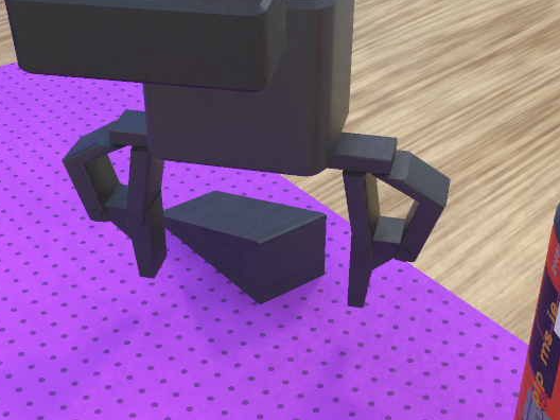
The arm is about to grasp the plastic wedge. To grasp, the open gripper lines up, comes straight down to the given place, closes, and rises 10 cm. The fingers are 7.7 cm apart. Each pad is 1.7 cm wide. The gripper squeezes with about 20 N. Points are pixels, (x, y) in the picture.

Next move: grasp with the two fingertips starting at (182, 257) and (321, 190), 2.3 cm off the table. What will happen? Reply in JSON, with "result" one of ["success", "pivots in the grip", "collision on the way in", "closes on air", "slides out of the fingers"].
{"result": "success"}
